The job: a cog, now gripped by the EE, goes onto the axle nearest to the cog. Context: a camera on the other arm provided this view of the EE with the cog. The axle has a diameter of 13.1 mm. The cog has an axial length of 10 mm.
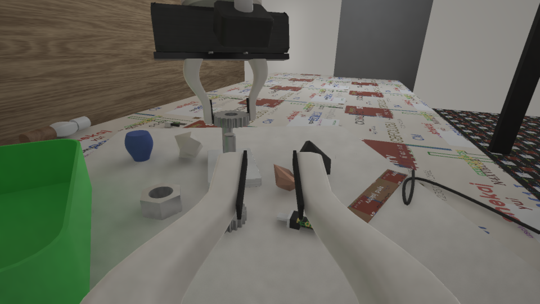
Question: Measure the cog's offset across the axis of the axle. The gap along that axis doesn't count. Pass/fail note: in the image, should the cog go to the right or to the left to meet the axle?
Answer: To the left
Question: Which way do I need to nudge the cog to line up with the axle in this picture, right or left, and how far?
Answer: Left, 2.4 mm
